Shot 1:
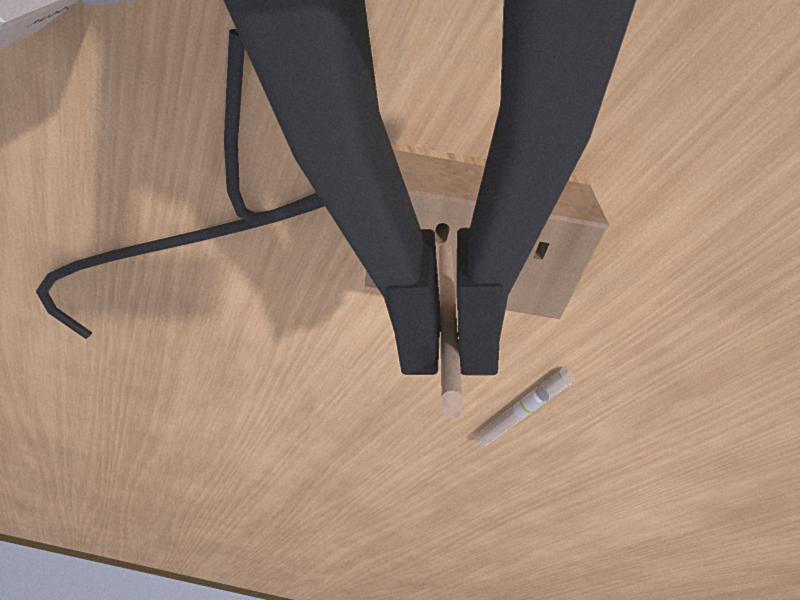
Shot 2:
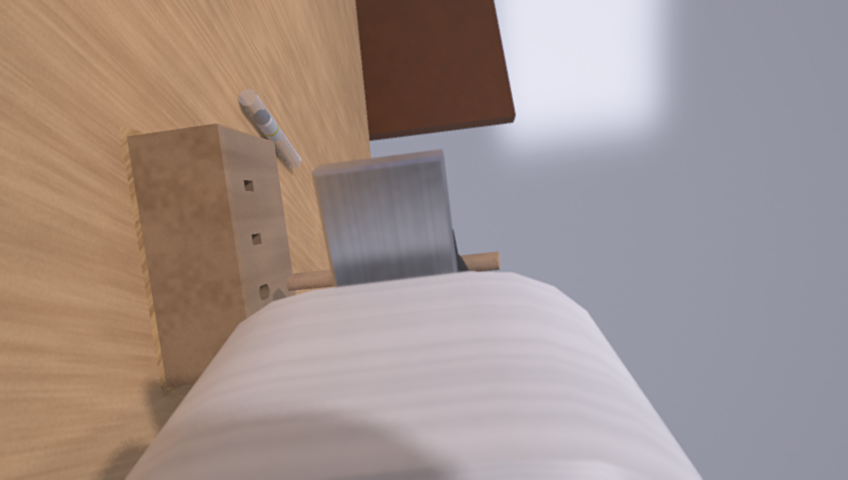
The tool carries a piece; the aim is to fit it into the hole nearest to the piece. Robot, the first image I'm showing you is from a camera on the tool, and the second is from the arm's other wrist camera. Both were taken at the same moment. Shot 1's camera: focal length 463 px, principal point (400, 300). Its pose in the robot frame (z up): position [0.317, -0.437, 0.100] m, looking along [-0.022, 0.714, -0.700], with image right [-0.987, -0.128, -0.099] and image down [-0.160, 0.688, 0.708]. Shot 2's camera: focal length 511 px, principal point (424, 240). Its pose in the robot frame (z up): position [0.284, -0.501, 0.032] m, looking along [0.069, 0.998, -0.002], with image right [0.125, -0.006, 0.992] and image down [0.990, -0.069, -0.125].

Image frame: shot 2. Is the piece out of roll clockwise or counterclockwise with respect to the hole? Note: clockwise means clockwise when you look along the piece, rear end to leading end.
Counterclockwise
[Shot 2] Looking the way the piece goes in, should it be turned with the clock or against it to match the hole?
With it
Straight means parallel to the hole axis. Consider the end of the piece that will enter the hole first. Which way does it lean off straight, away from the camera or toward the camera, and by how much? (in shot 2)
Away from the camera, 8°
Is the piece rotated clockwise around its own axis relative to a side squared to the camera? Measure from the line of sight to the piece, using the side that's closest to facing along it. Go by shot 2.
No
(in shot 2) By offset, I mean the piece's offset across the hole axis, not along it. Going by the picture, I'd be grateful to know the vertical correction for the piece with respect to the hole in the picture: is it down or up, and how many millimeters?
Down, 2.0 mm
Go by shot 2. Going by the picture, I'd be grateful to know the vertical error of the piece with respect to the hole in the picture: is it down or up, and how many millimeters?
Up, 2.0 mm
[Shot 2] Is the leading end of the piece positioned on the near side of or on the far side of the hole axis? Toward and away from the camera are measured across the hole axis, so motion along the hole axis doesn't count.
Far side
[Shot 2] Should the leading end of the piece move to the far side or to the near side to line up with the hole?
Near side
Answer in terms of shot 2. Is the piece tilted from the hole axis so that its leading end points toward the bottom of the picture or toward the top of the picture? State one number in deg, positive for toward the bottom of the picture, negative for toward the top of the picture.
-1
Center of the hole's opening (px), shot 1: (441, 233)
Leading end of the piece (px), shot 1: (445, 254)
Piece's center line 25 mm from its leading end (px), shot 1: (447, 298)
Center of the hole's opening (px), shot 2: (264, 292)
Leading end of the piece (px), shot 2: (291, 282)
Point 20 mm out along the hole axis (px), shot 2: (329, 284)
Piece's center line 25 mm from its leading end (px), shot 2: (370, 273)
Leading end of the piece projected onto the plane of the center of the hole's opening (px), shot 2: (266, 285)
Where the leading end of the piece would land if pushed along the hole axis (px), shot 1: (445, 239)
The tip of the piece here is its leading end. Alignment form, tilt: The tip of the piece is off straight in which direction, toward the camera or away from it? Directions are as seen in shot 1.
The tip is off straight by 8° away from the camera.
